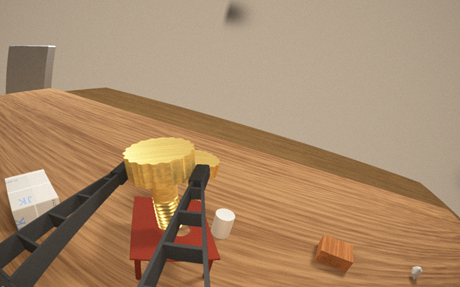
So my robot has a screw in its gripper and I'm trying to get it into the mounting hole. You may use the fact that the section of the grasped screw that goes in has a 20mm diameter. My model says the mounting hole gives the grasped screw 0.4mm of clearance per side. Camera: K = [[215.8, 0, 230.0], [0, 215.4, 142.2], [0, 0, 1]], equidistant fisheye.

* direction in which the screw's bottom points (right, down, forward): [0.00, 0.94, 0.34]
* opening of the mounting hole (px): [178, 227]
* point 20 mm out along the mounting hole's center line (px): [181, 209]
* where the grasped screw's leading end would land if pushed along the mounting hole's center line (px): [169, 234]

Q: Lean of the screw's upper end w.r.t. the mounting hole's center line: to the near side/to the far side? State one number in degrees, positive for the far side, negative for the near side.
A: -0.3

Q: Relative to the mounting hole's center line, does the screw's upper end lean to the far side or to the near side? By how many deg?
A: near side, 0.3 deg
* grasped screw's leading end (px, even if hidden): [170, 224]
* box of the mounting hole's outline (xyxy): [166, 219, 190, 235]
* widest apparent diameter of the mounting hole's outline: 24 px
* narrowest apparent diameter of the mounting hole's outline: 16 px

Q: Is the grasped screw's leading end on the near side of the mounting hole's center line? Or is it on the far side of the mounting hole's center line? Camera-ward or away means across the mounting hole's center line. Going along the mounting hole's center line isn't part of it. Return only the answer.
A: near side
